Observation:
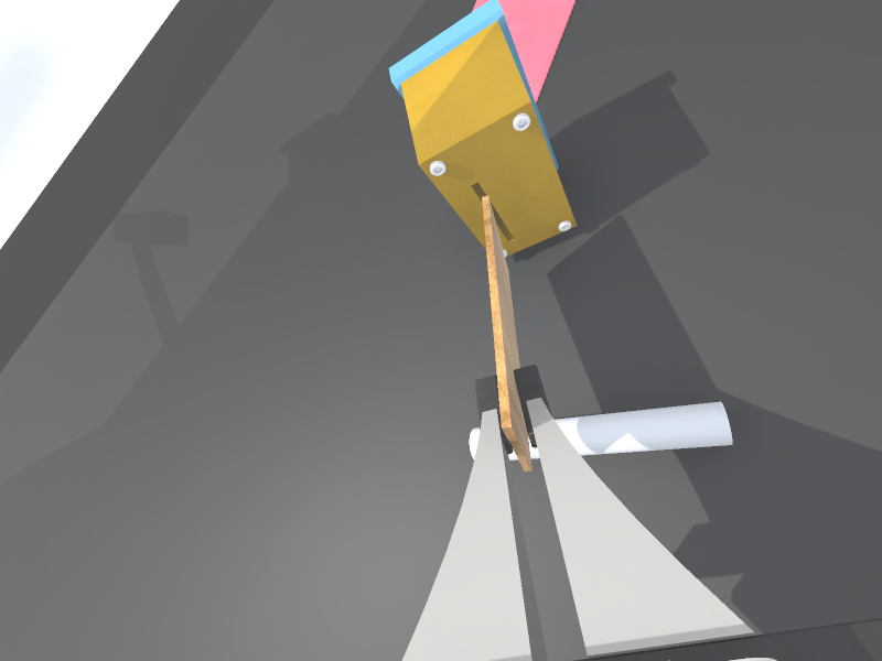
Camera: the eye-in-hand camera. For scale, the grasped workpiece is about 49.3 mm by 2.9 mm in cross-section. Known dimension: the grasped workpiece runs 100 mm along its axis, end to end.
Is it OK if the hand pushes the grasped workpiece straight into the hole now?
No. Swing the grasped workpiece's rear end 7° right and 10° farther from the camera, pivoting on its tip. Twist it 11° counterclockwise, as seen from its rear end. Shift the grasped workpiece 2.4 mm right. Then guide it straight in.
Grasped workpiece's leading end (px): (496, 237)
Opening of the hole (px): (495, 215)
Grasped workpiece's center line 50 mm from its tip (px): (505, 327)
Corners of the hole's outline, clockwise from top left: (471, 186), (478, 182), (514, 239), (509, 242)
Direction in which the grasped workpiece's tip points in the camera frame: [0.00, -0.84, 0.55]
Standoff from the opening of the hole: 12.1 mm
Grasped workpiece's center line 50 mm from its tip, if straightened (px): (525, 334)
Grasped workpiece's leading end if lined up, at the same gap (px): (501, 235)
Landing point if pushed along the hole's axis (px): (490, 216)
